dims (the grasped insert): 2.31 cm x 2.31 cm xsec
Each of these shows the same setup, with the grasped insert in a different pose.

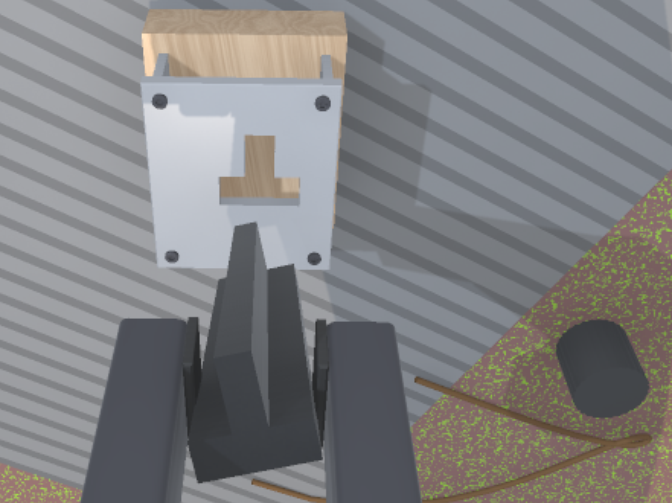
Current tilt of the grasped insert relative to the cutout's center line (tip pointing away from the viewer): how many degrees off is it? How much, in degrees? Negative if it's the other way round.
+23
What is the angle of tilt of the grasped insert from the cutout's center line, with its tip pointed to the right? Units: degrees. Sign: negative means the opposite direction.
0
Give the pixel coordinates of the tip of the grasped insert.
[253, 260]
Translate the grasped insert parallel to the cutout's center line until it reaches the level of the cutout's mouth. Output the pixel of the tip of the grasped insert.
[255, 208]

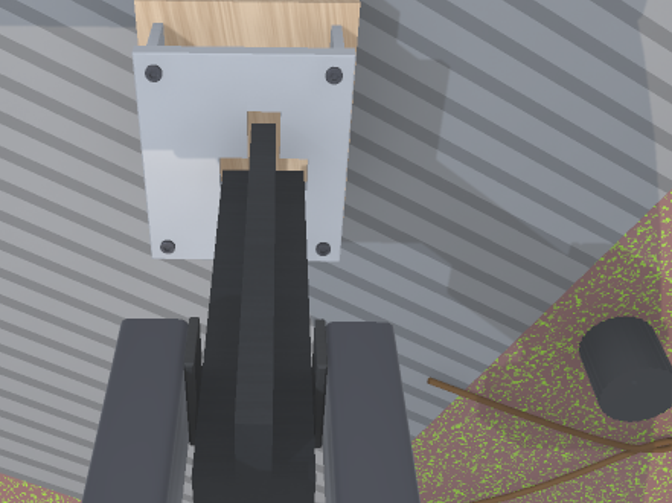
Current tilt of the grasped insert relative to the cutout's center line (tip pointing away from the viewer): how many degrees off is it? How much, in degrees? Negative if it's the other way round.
0
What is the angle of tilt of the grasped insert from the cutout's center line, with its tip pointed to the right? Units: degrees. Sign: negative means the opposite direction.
0
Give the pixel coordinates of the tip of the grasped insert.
[263, 160]
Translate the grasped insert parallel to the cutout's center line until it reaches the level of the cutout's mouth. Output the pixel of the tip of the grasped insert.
[263, 152]

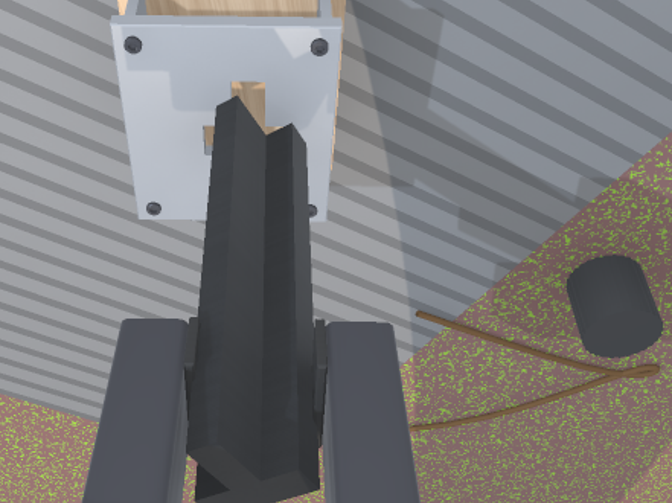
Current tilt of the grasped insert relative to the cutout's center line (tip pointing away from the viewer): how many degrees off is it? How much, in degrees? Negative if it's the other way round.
+2
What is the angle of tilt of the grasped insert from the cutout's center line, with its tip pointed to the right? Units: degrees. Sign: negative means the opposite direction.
0
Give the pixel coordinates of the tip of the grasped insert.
[249, 131]
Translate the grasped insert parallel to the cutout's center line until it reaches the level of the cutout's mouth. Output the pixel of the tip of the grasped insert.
[250, 117]

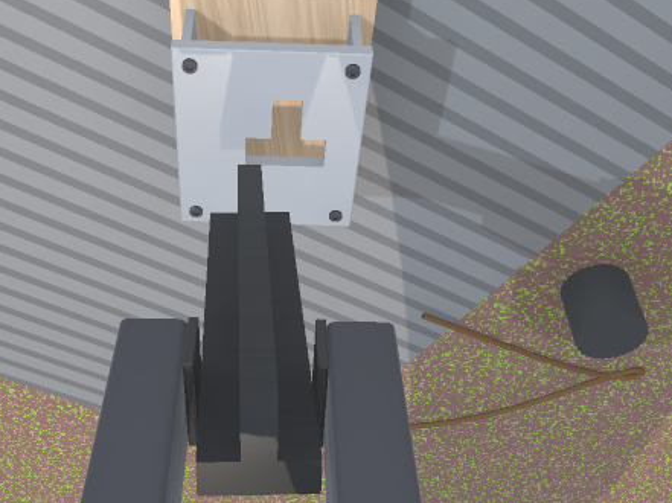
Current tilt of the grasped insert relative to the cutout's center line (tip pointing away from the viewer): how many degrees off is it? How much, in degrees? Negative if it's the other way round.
+18
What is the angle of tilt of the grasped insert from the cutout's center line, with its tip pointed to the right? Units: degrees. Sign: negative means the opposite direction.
-3
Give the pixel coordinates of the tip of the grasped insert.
[249, 201]
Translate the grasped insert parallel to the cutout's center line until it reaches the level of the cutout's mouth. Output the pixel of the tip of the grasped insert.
[252, 132]

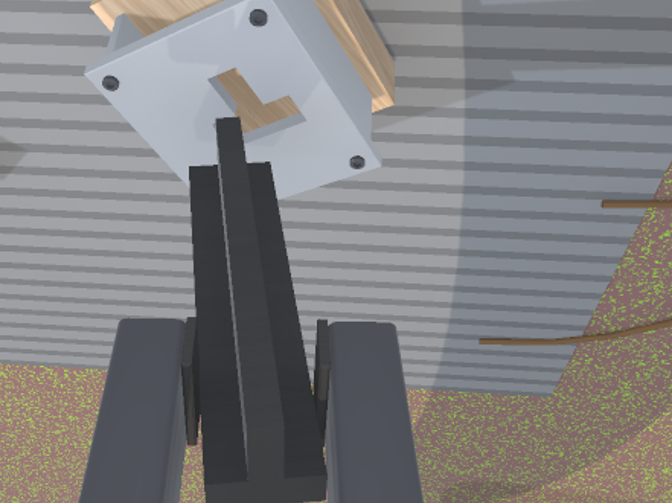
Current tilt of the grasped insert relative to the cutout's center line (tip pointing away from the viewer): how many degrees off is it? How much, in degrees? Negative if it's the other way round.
+15
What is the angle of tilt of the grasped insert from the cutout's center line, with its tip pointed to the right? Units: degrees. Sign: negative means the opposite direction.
-8
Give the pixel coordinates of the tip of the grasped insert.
[229, 153]
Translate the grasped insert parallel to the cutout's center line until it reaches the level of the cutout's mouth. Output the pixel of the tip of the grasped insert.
[234, 120]

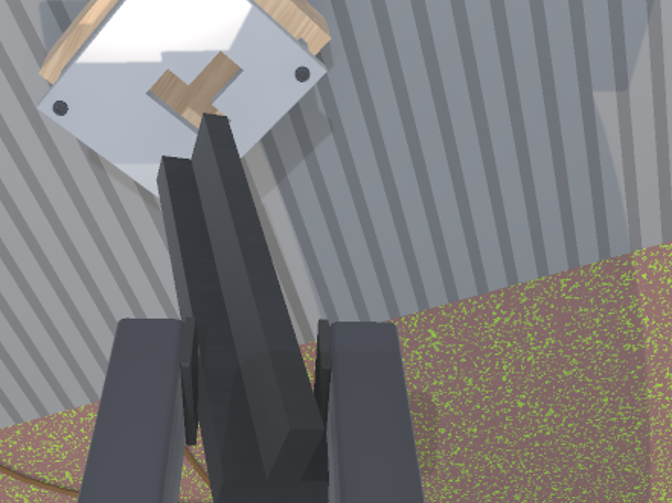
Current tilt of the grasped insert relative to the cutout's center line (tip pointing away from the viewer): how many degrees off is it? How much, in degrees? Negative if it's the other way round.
-6
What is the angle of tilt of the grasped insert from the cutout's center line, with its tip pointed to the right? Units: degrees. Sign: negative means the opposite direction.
-9
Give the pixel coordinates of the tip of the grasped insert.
[205, 150]
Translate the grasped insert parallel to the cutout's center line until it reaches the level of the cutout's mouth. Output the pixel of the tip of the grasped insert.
[207, 100]

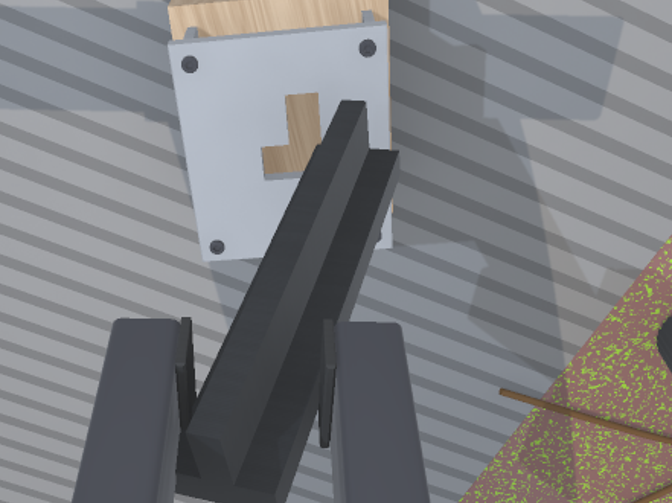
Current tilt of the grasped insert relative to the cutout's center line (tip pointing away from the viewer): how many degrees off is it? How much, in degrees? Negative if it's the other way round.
-12
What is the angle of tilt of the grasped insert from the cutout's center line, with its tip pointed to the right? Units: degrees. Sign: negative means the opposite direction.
+19
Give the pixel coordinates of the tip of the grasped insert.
[356, 137]
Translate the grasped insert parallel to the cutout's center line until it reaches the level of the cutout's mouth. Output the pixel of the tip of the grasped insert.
[353, 119]
